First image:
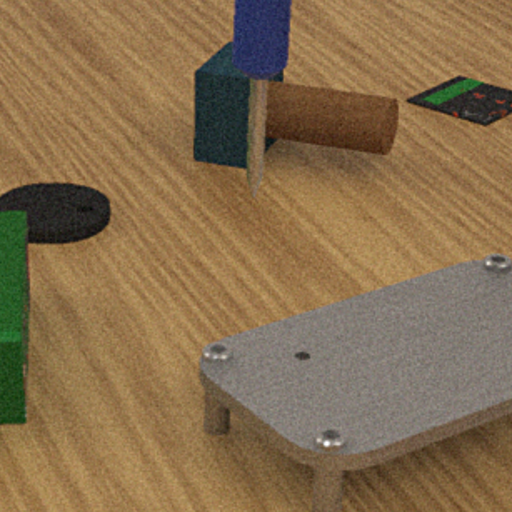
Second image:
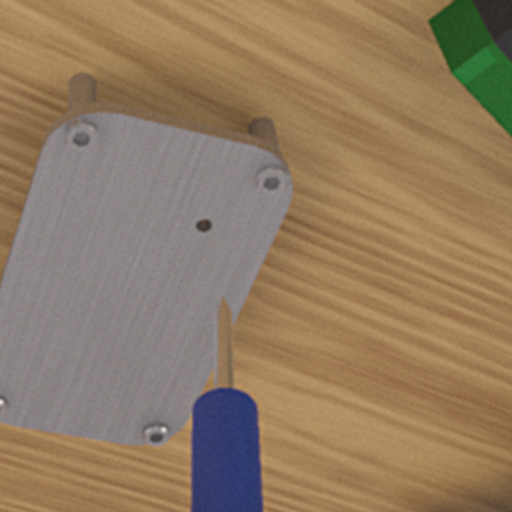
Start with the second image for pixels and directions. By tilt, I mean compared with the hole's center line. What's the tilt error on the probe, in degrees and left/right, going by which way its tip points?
3.7° right
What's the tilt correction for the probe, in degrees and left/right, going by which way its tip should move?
3.7° left
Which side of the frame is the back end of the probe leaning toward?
Left
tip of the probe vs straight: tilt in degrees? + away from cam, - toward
+4.0°
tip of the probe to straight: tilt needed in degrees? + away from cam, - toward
-4.0°
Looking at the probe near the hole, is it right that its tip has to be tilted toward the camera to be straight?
Yes
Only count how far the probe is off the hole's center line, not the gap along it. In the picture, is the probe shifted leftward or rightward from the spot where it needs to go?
It's shifted rightward.
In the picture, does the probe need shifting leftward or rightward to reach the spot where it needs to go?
It needs shifting leftward.
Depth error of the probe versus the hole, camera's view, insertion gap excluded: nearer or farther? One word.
nearer
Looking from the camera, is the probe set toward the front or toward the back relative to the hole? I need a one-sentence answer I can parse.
It is set toward the front.
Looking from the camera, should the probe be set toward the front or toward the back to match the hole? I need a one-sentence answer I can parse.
It should be set toward the back.
